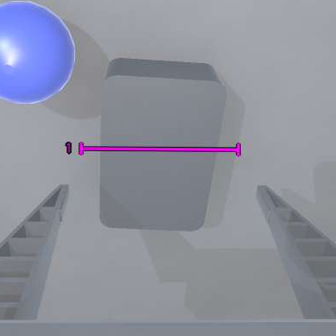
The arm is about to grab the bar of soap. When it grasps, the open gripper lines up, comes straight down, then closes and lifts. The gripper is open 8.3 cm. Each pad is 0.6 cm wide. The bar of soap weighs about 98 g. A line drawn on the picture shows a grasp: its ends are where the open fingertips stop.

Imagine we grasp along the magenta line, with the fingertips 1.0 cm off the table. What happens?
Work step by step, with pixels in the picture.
Open fingertips: (81, 148) and (238, 149)
Way in: clear.
The fingers overlap it by 1.6 cm from their tips.
Width at the pads: 5.5 cm
Once gripped, the pads press on it head-on.
Weight: about 98 g
Center of mass: (156, 148), 0.2 cm horizontally from the middle of where it's gripped
The pads can hold that.
Answer: It's held firmly, and lifts cleanly.
